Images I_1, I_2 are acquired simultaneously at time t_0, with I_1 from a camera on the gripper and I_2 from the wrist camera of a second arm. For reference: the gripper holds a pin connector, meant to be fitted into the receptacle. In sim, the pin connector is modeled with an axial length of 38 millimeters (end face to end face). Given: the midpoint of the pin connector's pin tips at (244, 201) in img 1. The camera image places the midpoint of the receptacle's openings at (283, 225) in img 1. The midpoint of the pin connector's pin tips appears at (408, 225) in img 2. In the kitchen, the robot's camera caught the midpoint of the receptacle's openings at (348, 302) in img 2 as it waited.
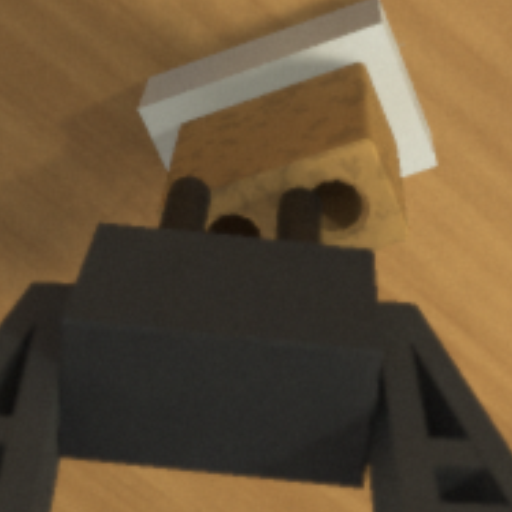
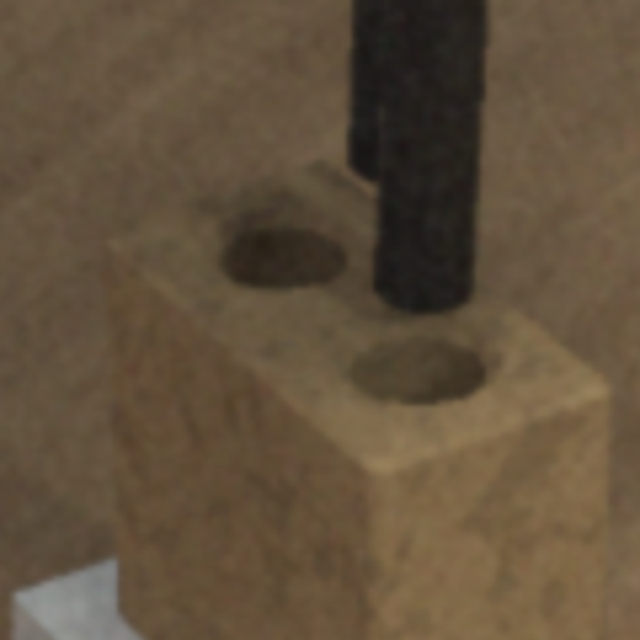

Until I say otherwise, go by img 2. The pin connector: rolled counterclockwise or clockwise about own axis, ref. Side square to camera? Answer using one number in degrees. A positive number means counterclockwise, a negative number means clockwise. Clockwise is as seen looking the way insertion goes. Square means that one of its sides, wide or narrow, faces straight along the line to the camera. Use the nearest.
8
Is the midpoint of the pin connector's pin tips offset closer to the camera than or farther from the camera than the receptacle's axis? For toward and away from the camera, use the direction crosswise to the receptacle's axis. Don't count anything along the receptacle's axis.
Farther
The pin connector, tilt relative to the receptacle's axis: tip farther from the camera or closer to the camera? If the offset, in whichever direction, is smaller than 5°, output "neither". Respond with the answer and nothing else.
neither
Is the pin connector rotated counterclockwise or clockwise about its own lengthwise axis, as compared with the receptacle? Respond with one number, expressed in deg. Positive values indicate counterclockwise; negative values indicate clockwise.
-26
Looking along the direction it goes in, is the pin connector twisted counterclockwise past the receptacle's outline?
No.
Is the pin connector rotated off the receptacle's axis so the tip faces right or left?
Left
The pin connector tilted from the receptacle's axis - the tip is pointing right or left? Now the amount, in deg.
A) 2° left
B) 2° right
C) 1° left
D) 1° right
A
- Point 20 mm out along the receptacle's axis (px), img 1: (277, 328)
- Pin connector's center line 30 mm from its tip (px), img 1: (222, 353)
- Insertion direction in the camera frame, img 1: [0.05, -0.36, 0.93]
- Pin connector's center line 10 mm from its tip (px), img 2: (416, 43)
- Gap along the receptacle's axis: 1.5 mm
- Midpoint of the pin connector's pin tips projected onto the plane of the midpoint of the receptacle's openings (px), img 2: (409, 250)
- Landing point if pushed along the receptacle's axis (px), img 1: (245, 194)
